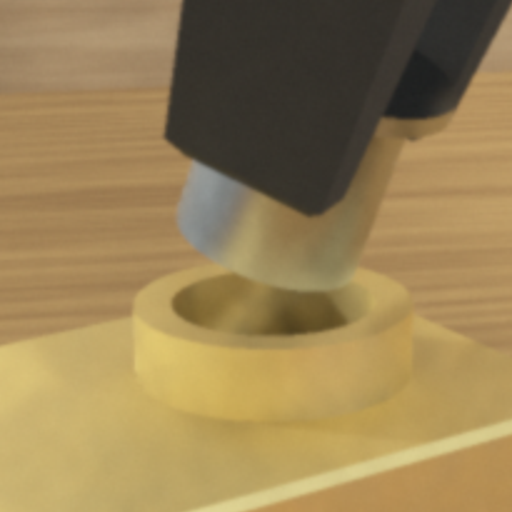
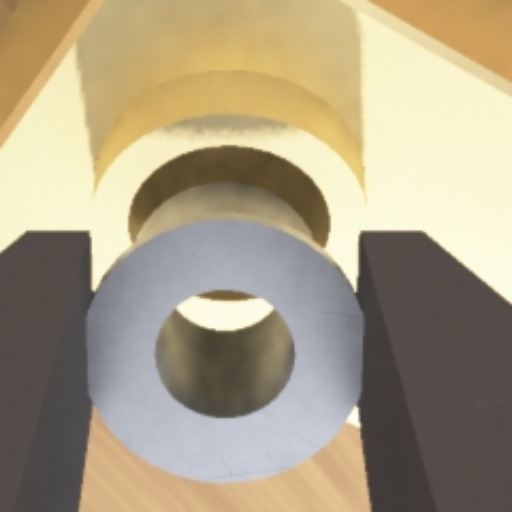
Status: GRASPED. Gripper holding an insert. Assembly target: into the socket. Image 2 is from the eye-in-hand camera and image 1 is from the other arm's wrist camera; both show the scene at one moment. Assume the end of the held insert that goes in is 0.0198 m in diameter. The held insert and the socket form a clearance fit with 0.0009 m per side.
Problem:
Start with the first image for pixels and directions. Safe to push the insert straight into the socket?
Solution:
No. Swing the insert's back end 18 degrees left and 9 degrees away from the camera, pivoting on its leading end. Move the insert 0.6 mm right and 0.7 mm towards the camera. Then slide it straight in.
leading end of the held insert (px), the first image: x=266, y=241
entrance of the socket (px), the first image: x=273, y=301
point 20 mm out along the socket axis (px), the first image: x=271, y=114
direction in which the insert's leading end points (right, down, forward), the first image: [-0.31, 0.81, 0.51]
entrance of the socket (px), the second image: x=229, y=226
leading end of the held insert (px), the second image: x=225, y=272
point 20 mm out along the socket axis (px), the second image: x=227, y=357
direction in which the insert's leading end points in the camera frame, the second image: [0.00, -0.37, 0.93]
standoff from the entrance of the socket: 6.4 mm
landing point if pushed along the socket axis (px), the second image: x=225, y=232
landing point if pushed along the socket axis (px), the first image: x=267, y=299
